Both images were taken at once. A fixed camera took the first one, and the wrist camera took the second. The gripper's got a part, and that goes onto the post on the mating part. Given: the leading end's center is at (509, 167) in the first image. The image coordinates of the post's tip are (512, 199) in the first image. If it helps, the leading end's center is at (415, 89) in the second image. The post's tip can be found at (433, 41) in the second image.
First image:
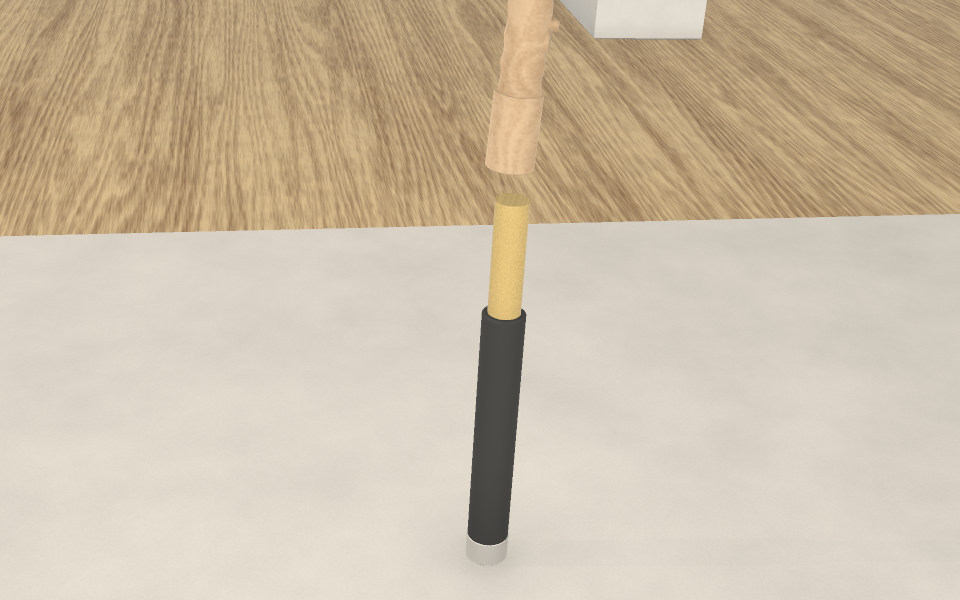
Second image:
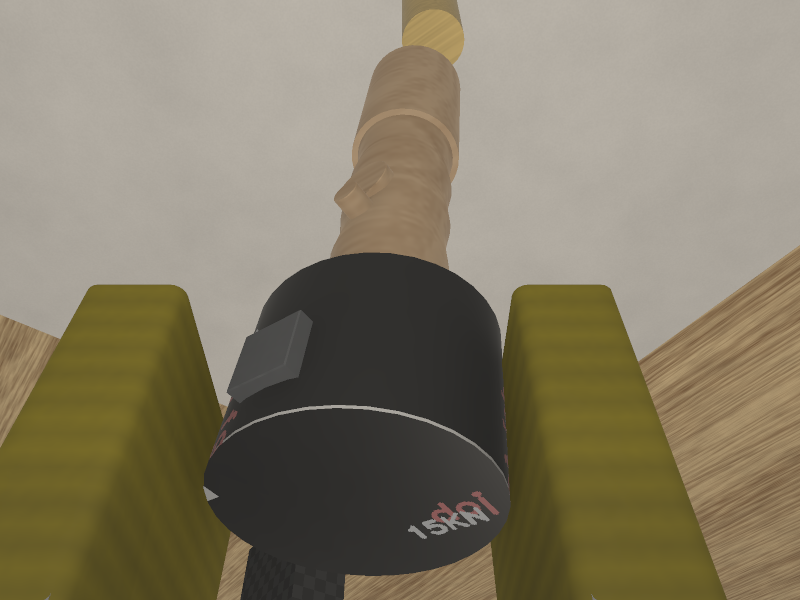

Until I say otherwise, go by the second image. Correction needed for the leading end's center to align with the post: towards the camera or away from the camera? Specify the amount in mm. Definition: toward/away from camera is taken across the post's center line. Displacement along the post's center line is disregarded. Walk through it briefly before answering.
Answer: The second image: leading end at (415, 89), post at (433, 41)
The first image: leading end at (509, 167), post at (512, 199)
Let g be the gap along the axis, d the offset away from the second image's camera, and s the offset to the right in the second image
s ≈ -3.4 mm
In the second image it looks 6.6 mm out along the axis: 0.34 g + 0.94 d + 0.04 s = 6.6
In the first image it looks 9.0 mm out along the axis: 0.92 g + 0.23 d - 0.32 s = 9.0
Solving: g = 7.5 mm, d = 4.5 mm
So: towards, 4.5 mm
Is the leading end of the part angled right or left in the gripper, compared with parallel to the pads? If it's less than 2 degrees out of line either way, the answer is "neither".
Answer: right
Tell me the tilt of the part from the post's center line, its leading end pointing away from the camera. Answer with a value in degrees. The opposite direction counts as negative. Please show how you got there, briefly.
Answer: If it were straight, the part would be seen about 24° from end-on
It's seen about 23° from end-on
Its back end leans 24 - 23 = 1° towards the camera, so its leading end points away from the camera
So: 1
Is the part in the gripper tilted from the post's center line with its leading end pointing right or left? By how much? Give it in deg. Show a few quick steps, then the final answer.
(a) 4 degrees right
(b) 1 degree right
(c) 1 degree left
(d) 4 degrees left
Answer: Leading end at (415, 89)
50 mm back along its center line: (384, 301)
If it were straight, that would be at (424, 304)
The difference has a component of 39.3 px left
At about 10.21 px/mm, that's 39.3 / 10.21 = 3.8 mm
Its back end leans asin(3.8 / 50) = 4° that way, so its leading end points right
So: a
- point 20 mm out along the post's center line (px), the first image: (517, 132)
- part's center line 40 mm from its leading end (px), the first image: (527, 26)
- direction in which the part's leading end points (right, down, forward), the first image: [-0.12, 0.90, 0.42]
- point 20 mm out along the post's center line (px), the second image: (438, 95)
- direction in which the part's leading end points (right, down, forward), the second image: [0.08, -0.66, 0.75]
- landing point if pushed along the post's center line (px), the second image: (414, 70)
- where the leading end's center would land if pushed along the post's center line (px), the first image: (507, 192)
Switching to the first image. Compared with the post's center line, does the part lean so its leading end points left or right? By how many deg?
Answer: left, 3 degrees
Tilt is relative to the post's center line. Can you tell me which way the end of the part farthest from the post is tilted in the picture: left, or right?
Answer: Right
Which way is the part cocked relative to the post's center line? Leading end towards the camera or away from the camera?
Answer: towards
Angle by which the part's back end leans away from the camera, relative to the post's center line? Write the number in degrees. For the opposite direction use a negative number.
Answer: 3
